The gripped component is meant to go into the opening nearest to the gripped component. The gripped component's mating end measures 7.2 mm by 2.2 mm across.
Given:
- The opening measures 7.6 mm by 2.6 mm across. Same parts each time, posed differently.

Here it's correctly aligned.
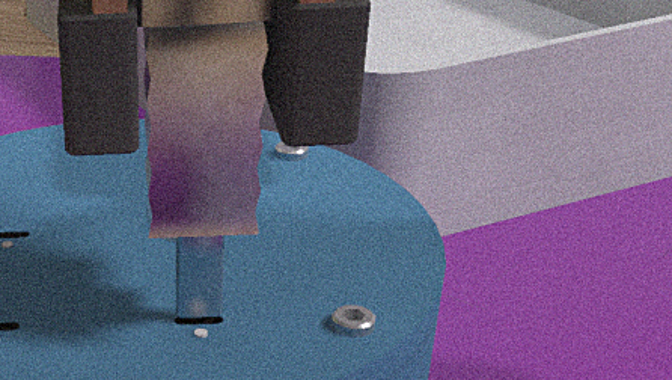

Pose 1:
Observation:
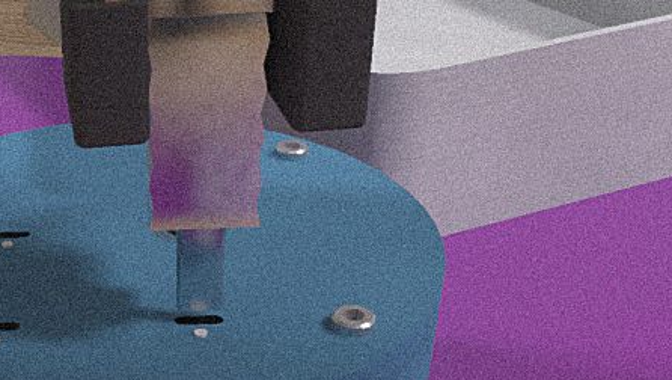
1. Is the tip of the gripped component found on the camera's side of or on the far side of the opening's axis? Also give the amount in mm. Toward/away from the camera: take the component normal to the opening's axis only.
far side, 0.1 mm

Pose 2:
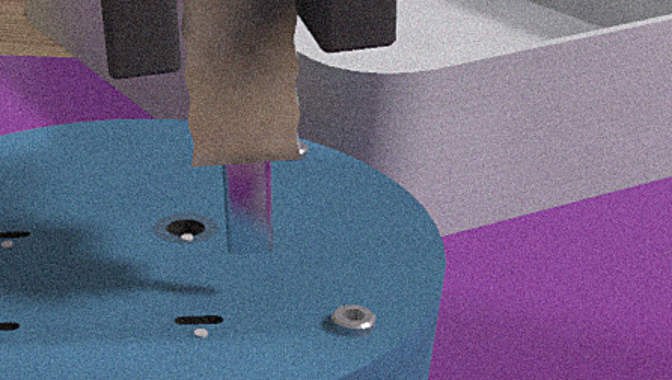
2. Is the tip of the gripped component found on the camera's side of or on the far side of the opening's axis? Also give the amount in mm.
far side, 7.4 mm

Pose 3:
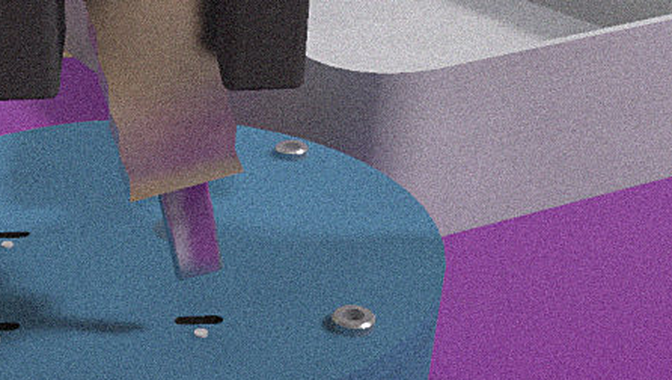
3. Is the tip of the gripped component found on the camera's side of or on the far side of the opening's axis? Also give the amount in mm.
camera's side, 4.9 mm

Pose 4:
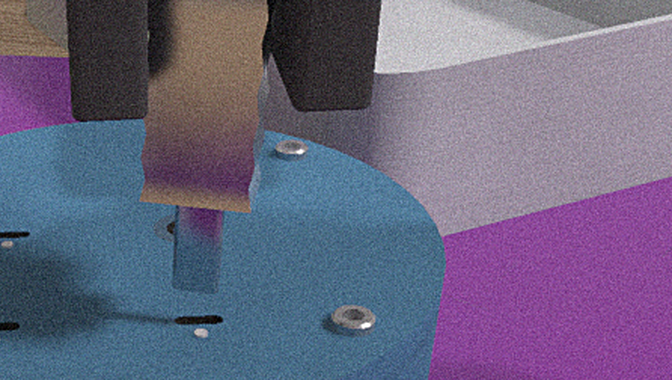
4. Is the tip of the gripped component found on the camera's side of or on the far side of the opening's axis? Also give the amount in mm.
camera's side, 1.2 mm

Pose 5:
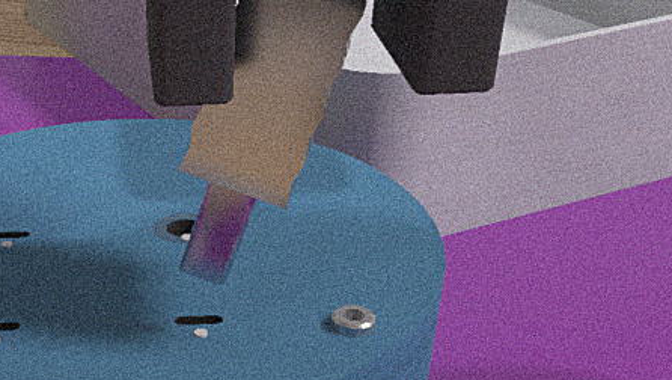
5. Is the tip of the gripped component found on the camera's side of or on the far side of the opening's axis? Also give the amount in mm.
camera's side, 3.7 mm

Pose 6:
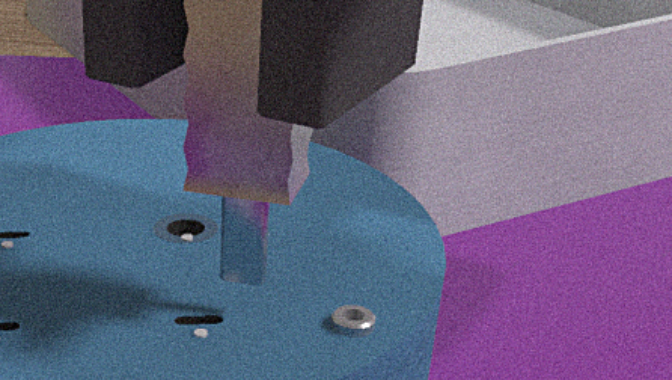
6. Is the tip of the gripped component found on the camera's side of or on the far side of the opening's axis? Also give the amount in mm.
far side, 2.2 mm

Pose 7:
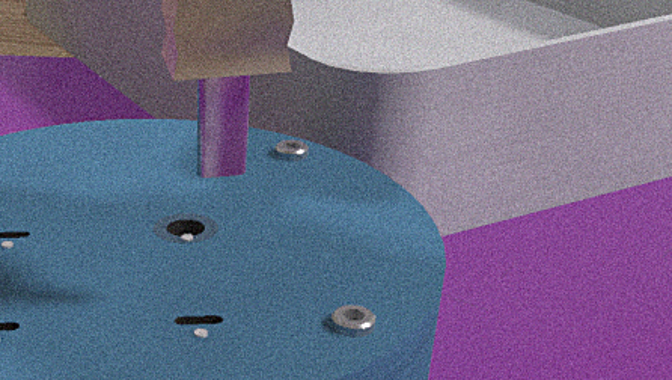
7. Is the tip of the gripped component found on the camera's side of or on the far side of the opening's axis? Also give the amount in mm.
far side, 1.6 mm
